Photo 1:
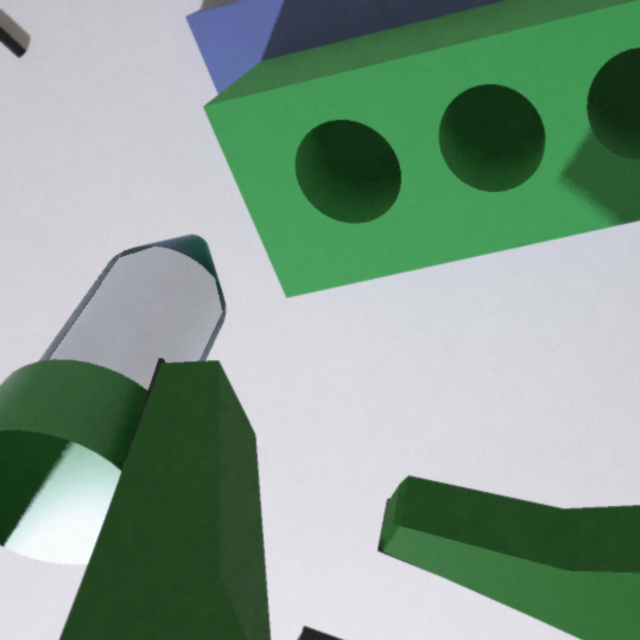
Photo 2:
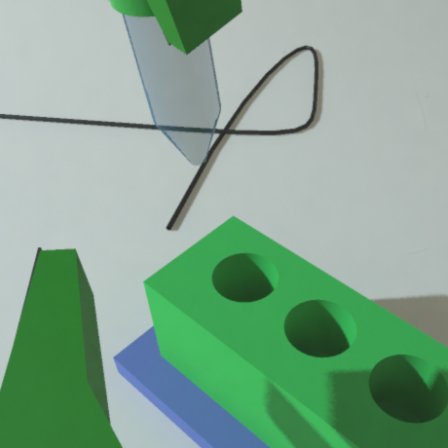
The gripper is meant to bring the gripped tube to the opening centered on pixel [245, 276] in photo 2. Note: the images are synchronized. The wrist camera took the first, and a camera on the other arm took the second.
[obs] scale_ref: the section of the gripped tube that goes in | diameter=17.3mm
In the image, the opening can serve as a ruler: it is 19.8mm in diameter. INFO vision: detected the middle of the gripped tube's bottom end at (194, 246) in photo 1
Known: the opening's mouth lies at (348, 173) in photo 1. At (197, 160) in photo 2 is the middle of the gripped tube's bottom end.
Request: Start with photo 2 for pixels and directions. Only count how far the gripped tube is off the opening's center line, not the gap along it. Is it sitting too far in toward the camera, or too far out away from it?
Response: Too far out away from it
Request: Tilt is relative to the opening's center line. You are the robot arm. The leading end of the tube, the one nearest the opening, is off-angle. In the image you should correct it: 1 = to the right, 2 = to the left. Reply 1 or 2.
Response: 2
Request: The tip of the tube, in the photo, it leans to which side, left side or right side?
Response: right
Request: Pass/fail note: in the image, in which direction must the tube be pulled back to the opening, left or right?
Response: Right
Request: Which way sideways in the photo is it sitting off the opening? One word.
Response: left
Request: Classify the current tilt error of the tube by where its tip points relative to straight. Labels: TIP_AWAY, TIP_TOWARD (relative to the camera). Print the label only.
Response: TIP_AWAY
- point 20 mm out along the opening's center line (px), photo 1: (326, 210)
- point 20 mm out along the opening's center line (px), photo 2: (243, 227)
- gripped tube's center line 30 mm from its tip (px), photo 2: (174, 57)
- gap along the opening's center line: 31.3 mm
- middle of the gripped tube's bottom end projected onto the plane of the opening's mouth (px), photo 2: (206, 242)
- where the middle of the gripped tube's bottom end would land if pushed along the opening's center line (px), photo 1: (249, 183)
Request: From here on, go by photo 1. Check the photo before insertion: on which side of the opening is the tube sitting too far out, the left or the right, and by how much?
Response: The left, 18.8 mm
